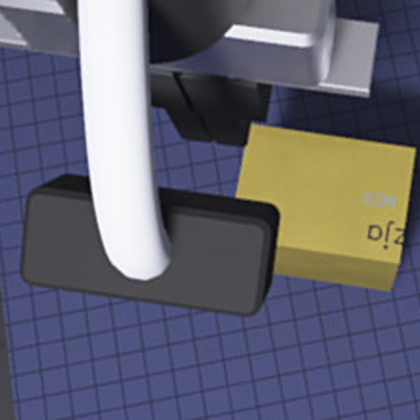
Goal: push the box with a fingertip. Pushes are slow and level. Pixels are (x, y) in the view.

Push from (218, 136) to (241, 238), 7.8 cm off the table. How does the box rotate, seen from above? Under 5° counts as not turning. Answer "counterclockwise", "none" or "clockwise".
counterclockwise
